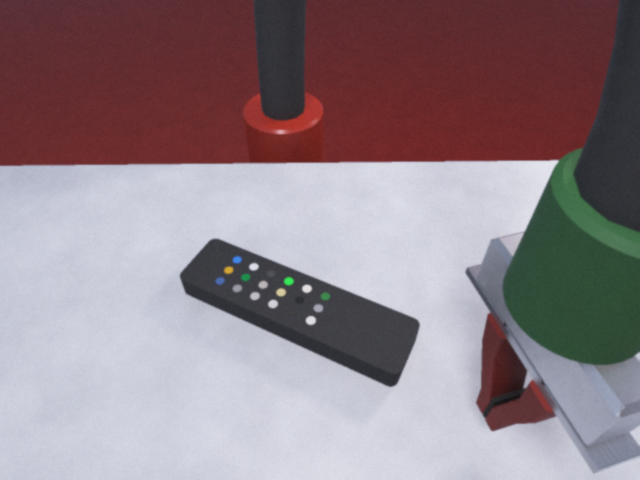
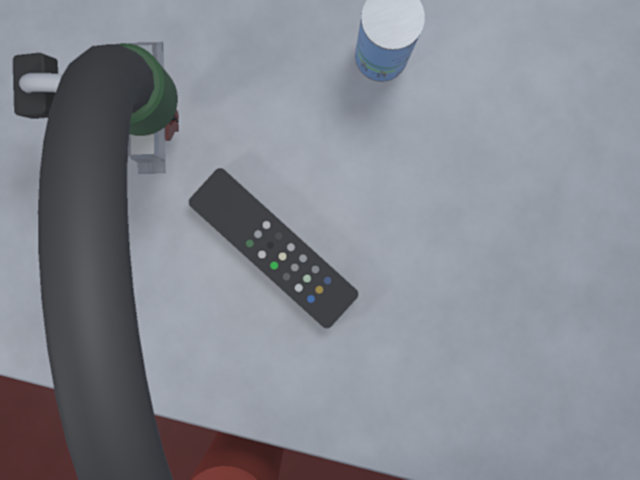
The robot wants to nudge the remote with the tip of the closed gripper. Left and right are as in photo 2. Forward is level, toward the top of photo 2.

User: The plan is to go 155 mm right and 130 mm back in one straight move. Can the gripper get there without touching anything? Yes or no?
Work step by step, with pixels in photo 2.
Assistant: Path of the gripper's tip: [166, 121] to [326, 256]
Height above the table: 26 mm to 26 mm
Nothing is in the way.
Answer: Yes
